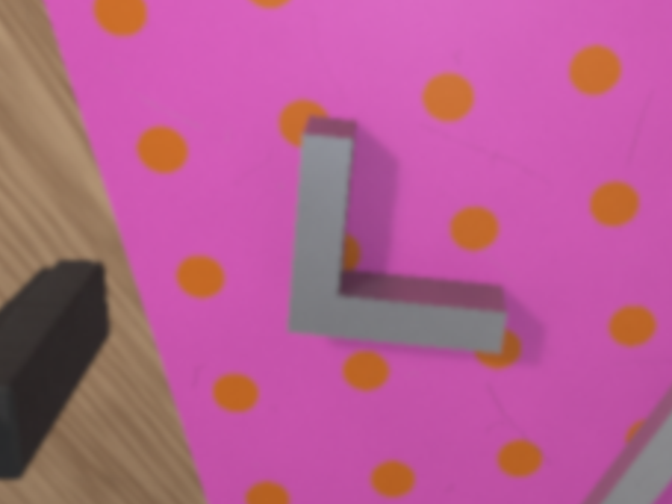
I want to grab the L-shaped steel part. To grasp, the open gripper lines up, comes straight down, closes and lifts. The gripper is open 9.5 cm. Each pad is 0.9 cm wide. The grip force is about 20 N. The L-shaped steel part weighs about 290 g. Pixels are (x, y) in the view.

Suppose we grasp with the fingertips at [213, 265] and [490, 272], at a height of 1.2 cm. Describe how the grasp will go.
It's held firmly, and lifts cleanly.
